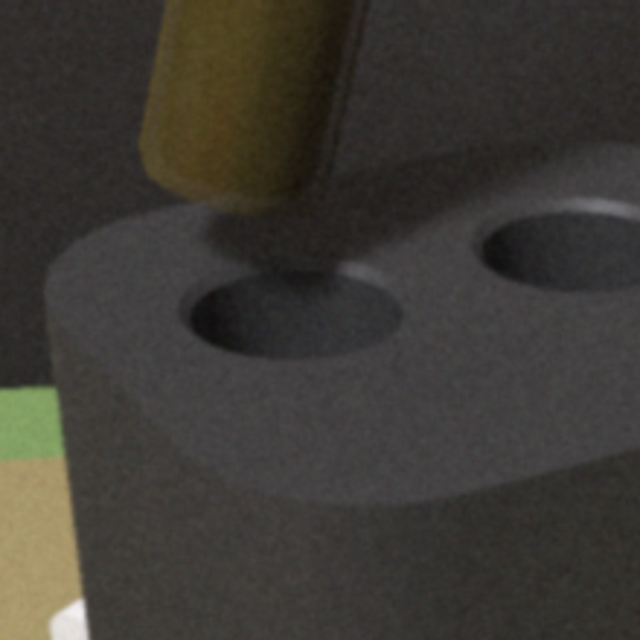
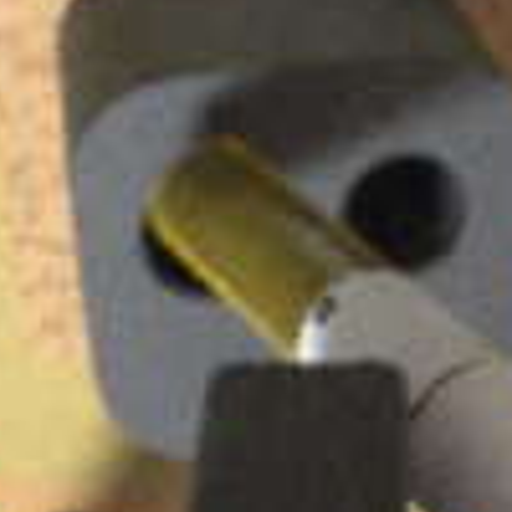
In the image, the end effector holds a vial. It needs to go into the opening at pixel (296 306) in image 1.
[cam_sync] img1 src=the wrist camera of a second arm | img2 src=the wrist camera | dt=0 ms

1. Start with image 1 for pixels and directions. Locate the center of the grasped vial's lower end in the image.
[230, 186]

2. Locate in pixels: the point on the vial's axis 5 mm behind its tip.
[249, 94]

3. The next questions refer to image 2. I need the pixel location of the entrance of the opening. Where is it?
[209, 237]

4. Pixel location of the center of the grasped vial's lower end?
[201, 188]

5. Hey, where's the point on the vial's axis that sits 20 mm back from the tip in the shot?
[305, 282]

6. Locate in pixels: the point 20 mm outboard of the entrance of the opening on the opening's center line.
[233, 346]

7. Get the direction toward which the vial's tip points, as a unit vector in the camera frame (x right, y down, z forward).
[-0.44, -0.45, 0.78]

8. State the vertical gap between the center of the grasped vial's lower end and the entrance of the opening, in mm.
4.2

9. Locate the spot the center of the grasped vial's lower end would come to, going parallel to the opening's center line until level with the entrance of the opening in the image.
[196, 168]

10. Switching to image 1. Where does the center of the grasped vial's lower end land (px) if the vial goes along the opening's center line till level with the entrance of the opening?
[236, 261]

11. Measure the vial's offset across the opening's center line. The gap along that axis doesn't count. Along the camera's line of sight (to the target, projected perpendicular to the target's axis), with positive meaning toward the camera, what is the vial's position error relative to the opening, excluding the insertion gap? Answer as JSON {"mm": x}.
{"mm": -5.5}

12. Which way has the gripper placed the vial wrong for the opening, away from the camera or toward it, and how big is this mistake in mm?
Away from the camera, 5.5 mm.

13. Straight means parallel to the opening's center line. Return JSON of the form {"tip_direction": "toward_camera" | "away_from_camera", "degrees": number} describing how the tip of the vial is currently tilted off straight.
{"tip_direction": "toward_camera", "degrees": 7}

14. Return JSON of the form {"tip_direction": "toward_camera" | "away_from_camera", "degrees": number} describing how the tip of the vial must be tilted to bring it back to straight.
{"tip_direction": "away_from_camera", "degrees": 7}

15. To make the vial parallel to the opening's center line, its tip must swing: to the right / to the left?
Right

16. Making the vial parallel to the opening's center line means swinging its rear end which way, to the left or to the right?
Left
